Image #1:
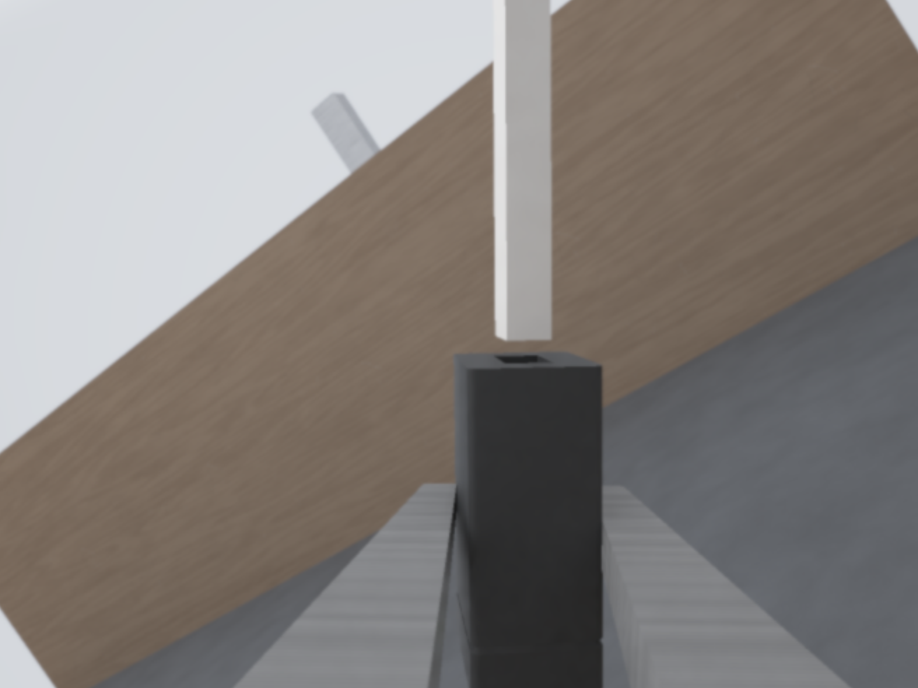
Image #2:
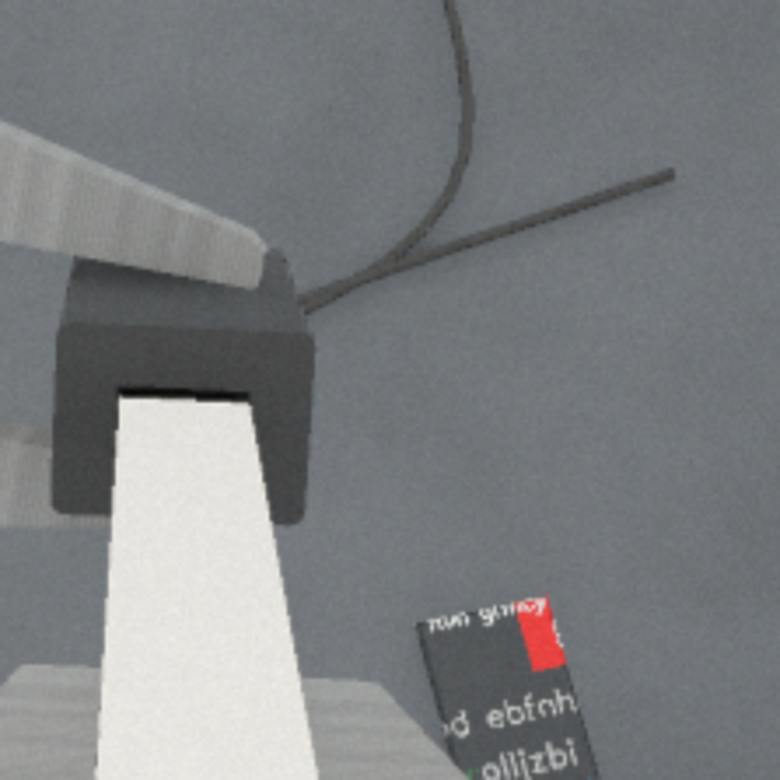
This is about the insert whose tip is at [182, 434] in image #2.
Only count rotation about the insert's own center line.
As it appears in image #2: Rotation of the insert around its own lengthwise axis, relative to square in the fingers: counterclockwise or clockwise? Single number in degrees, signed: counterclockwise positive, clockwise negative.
0
